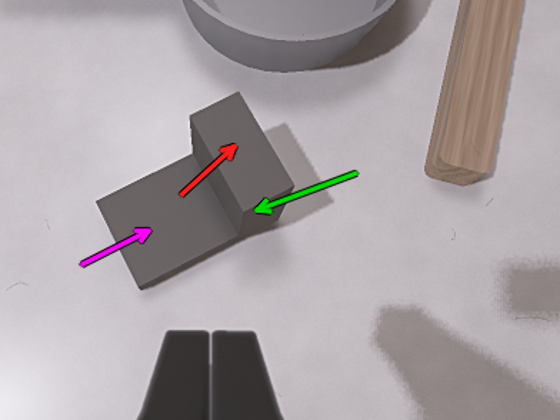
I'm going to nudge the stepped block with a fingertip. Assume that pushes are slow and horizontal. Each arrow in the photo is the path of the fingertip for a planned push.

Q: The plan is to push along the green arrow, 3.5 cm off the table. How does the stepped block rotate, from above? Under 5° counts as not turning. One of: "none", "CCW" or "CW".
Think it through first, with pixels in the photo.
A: The push goes from (355, 173) to (257, 210).
In the photo, it goes mostly left.
The center of mass is at (212, 190). Projected to the push's height, it's at (212, 183).
The push's line passes below the center of mass.
Pushing left, below the center of mass, turns it clockwise.
Answer: CW
